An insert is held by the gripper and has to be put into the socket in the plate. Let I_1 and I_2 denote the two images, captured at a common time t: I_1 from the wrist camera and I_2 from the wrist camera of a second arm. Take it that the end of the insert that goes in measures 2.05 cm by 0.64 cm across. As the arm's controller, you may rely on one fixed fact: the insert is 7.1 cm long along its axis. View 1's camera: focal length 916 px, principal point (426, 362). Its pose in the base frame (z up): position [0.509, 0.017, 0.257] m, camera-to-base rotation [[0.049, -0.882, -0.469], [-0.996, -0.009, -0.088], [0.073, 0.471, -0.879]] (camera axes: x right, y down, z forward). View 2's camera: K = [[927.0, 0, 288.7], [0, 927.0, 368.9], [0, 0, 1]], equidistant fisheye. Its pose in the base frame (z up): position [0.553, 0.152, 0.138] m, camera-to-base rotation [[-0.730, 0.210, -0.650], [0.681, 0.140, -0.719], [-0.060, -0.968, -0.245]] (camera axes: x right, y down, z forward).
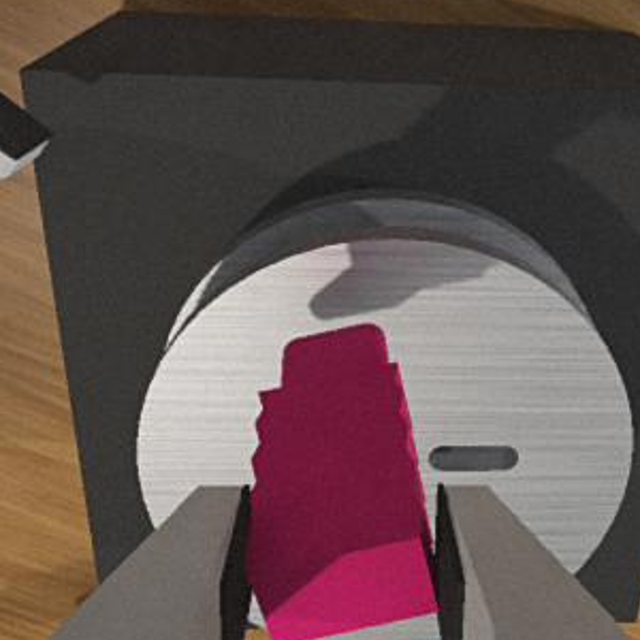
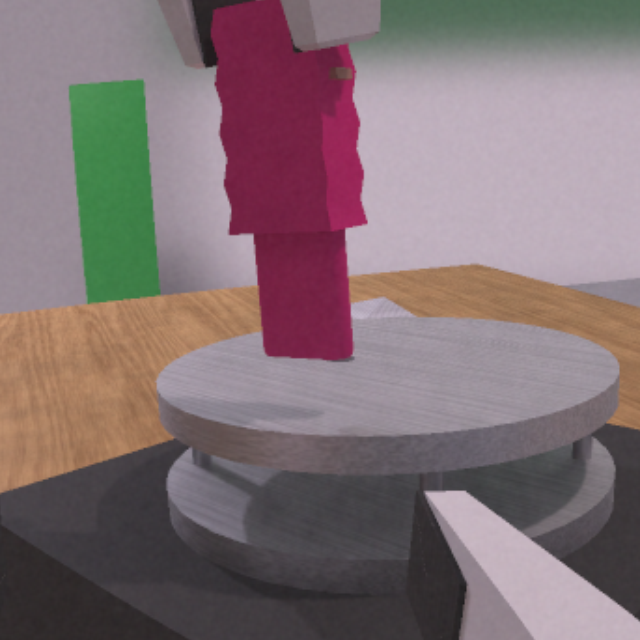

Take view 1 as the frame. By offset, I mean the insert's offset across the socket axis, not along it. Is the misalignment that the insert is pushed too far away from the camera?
No

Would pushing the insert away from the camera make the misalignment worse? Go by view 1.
No

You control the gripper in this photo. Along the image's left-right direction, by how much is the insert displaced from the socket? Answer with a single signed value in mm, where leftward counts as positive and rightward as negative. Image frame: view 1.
+26.7 mm

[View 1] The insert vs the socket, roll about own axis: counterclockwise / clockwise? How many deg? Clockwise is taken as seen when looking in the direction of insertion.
Counterclockwise, 13°

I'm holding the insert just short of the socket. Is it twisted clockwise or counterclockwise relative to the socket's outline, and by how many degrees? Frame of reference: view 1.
Counterclockwise, 13 degrees.

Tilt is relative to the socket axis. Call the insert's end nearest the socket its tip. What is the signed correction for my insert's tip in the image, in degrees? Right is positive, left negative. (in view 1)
2°

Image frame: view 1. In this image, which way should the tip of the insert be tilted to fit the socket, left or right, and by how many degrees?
Right, 2 degrees

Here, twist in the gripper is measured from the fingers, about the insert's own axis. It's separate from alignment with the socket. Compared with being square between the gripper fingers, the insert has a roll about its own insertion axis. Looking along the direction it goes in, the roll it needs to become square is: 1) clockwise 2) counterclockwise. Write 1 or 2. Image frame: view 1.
1

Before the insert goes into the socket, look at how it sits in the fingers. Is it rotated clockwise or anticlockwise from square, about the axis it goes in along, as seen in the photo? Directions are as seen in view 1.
It's rotated anticlockwise from square.

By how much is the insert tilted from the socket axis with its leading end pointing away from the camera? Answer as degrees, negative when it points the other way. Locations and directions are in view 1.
0

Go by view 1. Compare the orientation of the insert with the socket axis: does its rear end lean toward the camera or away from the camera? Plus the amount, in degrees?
0°

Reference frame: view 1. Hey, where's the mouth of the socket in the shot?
(473, 458)

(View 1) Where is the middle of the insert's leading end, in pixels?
(334, 343)

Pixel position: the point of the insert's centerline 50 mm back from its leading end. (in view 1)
(340, 495)

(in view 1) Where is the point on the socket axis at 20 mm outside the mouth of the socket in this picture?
(484, 512)

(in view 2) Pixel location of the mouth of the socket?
(322, 355)

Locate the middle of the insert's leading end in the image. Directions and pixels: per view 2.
(308, 355)

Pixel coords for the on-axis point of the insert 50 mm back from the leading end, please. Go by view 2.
(287, 107)

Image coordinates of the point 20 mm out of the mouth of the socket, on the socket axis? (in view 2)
(318, 277)

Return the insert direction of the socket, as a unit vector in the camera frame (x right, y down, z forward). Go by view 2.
[0.06, 0.97, 0.24]

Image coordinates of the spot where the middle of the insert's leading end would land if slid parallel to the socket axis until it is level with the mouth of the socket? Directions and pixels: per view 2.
(311, 408)

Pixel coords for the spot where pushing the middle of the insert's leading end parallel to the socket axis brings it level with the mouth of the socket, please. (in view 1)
(334, 319)

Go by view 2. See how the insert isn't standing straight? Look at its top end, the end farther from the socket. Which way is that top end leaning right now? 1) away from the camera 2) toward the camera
1

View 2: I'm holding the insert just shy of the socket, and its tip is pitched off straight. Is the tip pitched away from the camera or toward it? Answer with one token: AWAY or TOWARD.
TOWARD

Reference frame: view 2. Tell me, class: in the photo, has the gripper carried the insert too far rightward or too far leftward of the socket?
It has carried it too far leftward.

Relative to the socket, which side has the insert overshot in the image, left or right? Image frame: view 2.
Left

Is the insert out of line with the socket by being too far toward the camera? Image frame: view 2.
Yes

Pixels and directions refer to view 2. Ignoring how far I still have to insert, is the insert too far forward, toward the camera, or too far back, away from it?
It's too far forward.
